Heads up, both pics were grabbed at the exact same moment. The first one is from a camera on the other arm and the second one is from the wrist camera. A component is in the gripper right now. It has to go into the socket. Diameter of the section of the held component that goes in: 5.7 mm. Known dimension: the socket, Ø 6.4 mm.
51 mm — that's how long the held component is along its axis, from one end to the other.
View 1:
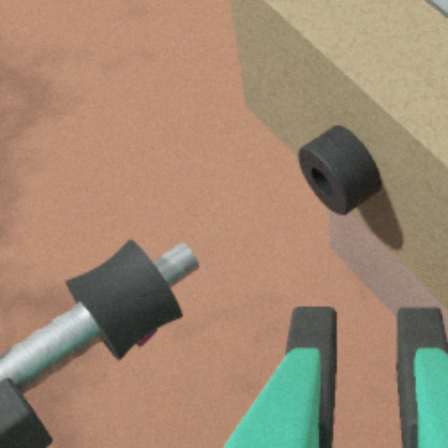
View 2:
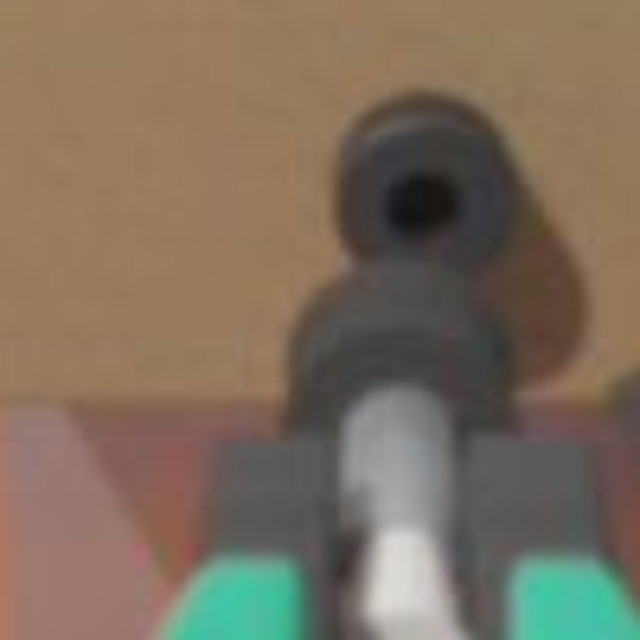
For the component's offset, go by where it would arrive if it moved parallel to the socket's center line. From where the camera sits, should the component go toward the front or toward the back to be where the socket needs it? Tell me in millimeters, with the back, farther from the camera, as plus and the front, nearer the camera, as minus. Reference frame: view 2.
+1.0 mm

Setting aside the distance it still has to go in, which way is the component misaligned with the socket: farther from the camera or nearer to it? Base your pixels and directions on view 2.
Nearer

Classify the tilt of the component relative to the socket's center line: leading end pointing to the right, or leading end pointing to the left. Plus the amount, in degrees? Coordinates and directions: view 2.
0°

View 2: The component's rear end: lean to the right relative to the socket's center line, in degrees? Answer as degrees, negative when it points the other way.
0

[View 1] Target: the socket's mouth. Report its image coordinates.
[321, 182]

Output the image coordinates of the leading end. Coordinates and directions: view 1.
[190, 255]

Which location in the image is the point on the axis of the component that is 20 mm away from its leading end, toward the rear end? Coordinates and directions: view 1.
[91, 321]

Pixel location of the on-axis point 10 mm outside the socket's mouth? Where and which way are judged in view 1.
[279, 211]

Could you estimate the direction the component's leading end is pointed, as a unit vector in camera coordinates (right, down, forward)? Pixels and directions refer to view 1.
[0.76, -0.51, 0.41]

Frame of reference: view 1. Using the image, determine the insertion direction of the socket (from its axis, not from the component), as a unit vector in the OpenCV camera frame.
[0.76, -0.51, 0.41]

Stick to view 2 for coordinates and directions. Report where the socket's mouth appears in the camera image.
[424, 208]

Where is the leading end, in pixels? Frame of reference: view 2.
[399, 327]

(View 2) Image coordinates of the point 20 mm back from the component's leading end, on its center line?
[400, 442]

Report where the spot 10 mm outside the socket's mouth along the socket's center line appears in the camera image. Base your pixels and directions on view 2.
[426, 251]

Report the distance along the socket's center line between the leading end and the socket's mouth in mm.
27.9 mm

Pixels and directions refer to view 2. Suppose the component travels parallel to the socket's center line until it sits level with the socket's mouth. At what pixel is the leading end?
[397, 198]

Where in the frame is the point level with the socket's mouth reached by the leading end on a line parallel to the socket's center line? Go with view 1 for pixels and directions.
[314, 172]

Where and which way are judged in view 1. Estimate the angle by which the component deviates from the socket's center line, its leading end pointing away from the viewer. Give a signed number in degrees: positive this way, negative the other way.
0

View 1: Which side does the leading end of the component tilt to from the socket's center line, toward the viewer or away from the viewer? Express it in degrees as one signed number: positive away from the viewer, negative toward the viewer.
0

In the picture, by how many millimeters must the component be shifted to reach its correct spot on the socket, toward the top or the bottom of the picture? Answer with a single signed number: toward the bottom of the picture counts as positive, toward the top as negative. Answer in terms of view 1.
+2.4 mm

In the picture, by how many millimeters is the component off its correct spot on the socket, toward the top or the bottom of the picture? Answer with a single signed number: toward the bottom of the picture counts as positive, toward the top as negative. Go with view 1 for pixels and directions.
-2.4 mm
